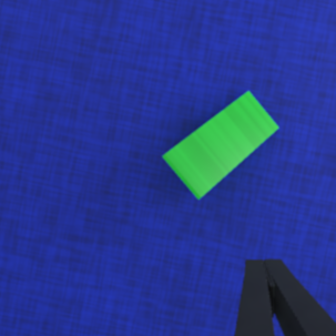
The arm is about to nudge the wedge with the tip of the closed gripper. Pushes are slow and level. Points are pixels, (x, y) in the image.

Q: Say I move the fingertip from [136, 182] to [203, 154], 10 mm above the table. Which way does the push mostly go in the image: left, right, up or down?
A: right

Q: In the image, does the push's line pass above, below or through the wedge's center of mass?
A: Through it

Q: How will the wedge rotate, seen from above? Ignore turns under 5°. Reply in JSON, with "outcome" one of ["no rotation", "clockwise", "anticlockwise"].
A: {"outcome": "no rotation"}
